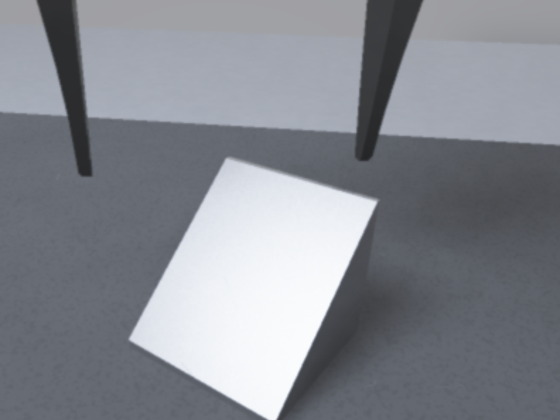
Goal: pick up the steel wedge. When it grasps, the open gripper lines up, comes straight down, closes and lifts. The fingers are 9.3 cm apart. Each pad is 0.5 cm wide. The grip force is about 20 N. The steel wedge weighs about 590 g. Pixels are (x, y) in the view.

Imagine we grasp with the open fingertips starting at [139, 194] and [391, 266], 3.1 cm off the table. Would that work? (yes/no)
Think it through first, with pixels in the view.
Way in: clear.
The fingers overlap it by 1.7 cm from their tips.
Width at the pads: 5.4 cm
Once gripped, the pads press on it head-on.
Weight: about 590 g
Center of mass: [261, 285], 1.1 cm horizontally from the middle of where it's gripped
The pads can hold that.
Answer: yes
